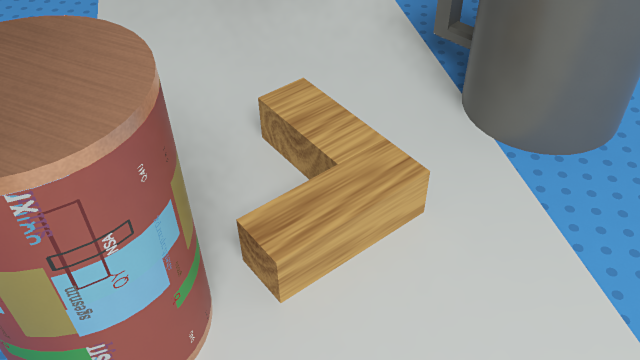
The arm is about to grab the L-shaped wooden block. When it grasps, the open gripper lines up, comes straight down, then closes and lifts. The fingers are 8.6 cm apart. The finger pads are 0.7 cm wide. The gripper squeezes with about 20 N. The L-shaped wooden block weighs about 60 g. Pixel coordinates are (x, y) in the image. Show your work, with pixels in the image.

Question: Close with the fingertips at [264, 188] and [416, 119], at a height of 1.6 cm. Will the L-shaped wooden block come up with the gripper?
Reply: Way in: clear.
The fingers overlap it by 0.9 cm from their tips.
Width at the pads: 2.7 cm
Once gripped, the pads press on it head-on.
Weight: about 60 g
Center of mass: [328, 178], 1.5 cm horizontally from the middle of where it's gripped
The pads can hold that.
Answer: Yes
